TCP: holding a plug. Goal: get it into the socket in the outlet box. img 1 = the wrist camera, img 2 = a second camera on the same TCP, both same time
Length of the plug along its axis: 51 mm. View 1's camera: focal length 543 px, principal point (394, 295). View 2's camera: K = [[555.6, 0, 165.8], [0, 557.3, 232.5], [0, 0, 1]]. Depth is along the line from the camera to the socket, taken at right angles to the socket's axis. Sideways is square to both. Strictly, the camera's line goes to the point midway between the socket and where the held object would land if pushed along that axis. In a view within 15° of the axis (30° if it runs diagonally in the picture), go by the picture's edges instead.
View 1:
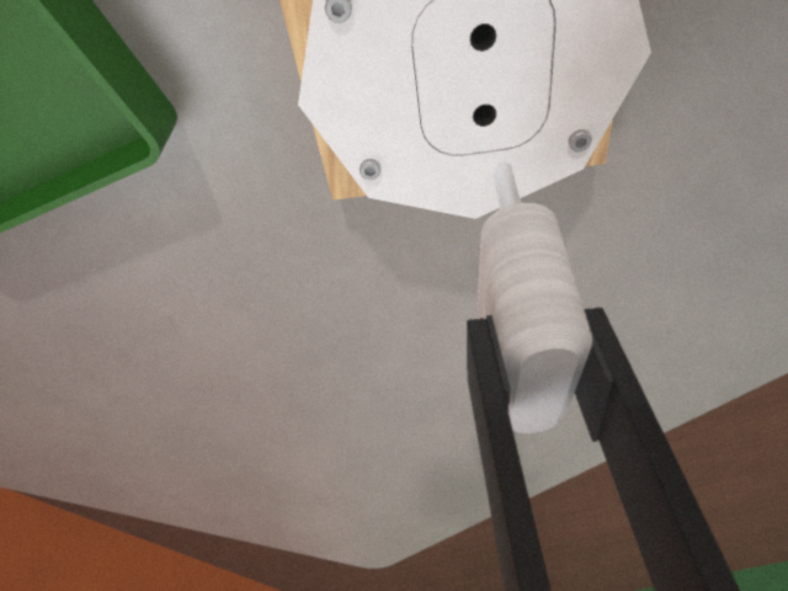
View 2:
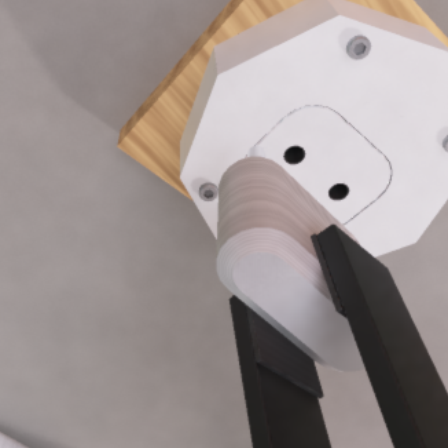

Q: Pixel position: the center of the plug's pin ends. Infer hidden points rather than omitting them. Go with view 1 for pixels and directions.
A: (499, 201)
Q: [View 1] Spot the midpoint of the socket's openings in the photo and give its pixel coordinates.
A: (483, 78)
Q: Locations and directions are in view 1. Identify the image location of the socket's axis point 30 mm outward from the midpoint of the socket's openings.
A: (505, 143)
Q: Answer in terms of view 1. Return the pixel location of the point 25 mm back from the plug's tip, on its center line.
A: (516, 283)
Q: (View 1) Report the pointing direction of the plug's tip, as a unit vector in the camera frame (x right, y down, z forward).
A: [-0.03, -0.79, 0.62]
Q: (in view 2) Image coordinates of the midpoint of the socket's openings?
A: (317, 174)
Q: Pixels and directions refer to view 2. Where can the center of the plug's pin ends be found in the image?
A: (283, 178)
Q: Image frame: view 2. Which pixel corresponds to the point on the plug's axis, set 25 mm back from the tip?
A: (293, 233)
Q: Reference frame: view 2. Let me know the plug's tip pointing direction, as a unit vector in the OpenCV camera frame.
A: [0.10, -0.53, 0.84]
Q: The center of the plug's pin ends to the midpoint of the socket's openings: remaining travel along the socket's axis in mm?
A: 23.1 mm
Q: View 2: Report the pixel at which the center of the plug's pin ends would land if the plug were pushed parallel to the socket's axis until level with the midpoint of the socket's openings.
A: (271, 134)
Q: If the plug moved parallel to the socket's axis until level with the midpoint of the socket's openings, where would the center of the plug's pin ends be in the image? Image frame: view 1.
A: (484, 149)
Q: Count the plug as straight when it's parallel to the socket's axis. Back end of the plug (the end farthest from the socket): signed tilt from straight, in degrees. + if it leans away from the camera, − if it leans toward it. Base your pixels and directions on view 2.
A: -6°
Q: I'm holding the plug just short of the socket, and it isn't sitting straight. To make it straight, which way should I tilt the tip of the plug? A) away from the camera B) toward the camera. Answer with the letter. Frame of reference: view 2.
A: B
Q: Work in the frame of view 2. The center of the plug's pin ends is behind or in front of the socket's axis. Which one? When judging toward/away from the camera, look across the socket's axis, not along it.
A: in front
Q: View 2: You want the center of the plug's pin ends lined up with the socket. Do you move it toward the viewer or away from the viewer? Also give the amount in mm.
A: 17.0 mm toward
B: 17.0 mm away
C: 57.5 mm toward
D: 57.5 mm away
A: B
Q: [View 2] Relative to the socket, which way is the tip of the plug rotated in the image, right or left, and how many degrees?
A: Right, 2 degrees
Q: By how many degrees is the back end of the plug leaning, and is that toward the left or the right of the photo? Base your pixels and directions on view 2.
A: 2°, toward the left.
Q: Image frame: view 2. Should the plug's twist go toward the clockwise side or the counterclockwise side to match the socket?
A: counterclockwise
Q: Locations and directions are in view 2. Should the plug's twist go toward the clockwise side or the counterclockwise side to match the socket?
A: counterclockwise
